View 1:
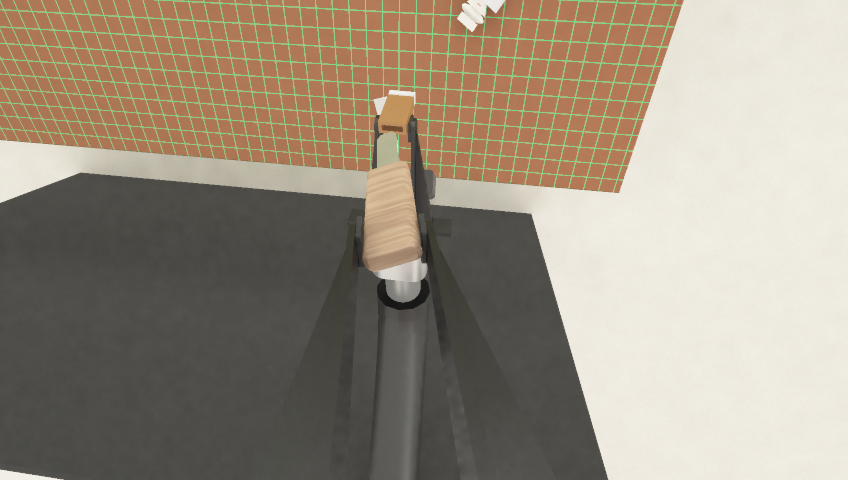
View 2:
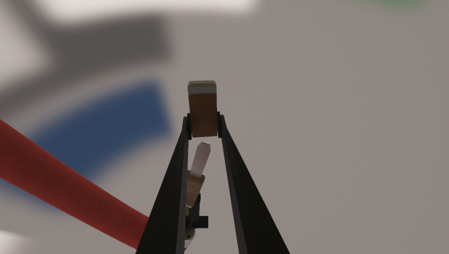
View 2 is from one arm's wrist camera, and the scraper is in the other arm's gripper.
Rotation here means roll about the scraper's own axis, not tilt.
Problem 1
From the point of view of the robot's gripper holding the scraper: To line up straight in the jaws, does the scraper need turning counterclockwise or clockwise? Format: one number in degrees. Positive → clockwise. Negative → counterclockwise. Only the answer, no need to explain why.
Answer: +17

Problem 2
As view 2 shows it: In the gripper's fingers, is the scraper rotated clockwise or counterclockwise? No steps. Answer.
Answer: clockwise

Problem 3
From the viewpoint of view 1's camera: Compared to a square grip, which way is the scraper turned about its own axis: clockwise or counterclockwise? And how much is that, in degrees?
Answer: counterclockwise, 17°
